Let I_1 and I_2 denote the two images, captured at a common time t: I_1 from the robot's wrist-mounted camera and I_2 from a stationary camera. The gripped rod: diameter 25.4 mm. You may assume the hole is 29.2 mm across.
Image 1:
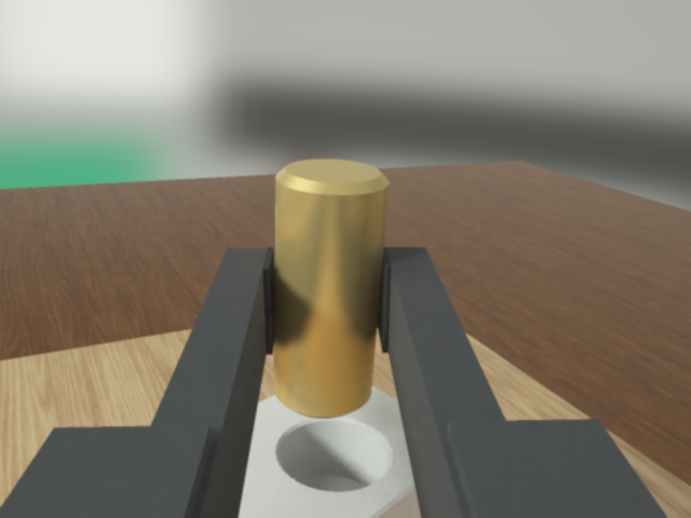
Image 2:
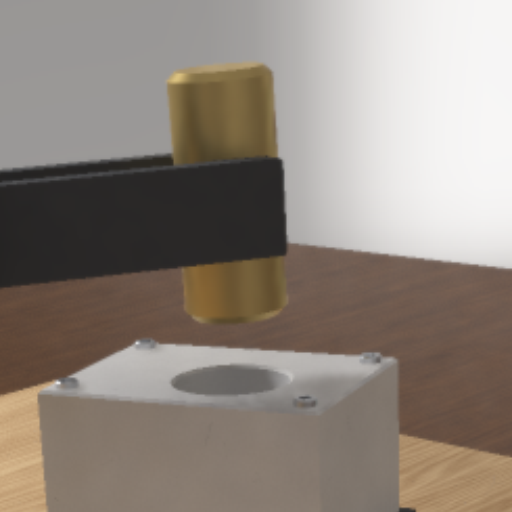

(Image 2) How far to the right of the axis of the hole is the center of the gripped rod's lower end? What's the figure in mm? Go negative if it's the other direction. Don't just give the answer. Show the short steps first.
Bottom at (236, 314), hole at (231, 379)
Gap along the axis ≈ 15.2 mm
Pushed straight in, it lands at (239, 374)
Its miss has a component of 7.5 px right
Scale that way ≈ 3.99 px/mm
Offset = 7.5 / 3.99 = 1.9 mm
=> 1.9
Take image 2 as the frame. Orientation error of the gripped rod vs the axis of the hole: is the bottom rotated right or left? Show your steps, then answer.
Bottom at (236, 314)
50 mm back along its center line: (221, 107)
If it were straight, that would be at (228, 106)
The difference has a component of 6.8 px left
At about 4.19 px/mm, that's 6.8 / 4.19 = 1.6 mm
Its top leans asin(1.6 / 50) = 2° that way, so its bottom points right
=> Right
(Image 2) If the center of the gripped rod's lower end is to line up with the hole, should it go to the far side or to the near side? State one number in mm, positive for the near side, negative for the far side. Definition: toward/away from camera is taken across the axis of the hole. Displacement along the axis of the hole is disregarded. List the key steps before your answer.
Image 2: bottom at (236, 314), hole at (231, 379)
Image 1: bottom at (322, 393), hole at (334, 451)
Let g be the gap along the axis, d the offset away from image 2's camera, and s the offset to the right in image 2
s ≈ 1.9 mm
In image 2 it looks 15.9 mm out along the axis: 0.97 g + 0.25 d = 15.9
In image 1 it looks -4.1 mm across the axis (right is positive): -0.96 d + 0.27 s = -4.1
Solving: g = 15.2 mm, d = 4.8 mm
=> 4.8
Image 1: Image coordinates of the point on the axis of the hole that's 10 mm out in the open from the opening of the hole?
(336, 418)
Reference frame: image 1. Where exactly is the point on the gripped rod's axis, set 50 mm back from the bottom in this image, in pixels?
(331, 209)
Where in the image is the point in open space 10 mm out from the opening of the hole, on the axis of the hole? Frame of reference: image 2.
(230, 339)
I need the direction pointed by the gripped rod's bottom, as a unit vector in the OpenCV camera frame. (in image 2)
[0.09, 0.93, 0.36]
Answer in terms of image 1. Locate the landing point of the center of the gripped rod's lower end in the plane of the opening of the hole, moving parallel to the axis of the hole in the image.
(319, 442)
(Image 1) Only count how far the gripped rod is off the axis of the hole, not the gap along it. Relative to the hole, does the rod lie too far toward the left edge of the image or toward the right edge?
It lies too far toward the left edge.
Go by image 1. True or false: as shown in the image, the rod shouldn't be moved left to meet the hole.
True
